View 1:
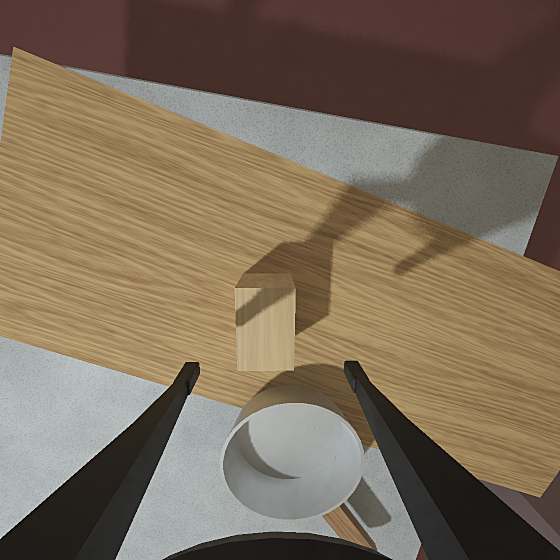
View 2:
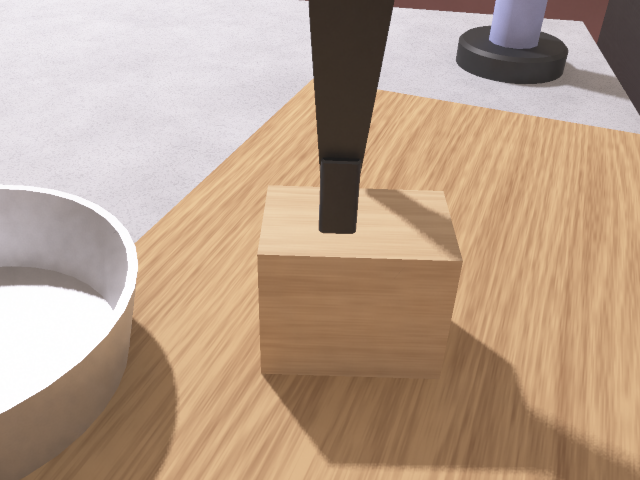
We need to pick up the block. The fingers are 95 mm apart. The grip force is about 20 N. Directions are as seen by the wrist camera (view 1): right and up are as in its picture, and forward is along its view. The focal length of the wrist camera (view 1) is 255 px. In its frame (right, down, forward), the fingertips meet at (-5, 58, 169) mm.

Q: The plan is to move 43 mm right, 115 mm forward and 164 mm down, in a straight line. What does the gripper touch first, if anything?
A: The pan

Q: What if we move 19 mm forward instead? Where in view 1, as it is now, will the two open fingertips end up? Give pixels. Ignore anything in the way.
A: (208, 358) and (337, 357)

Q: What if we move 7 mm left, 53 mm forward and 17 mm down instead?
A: (211, 366) and (320, 365)
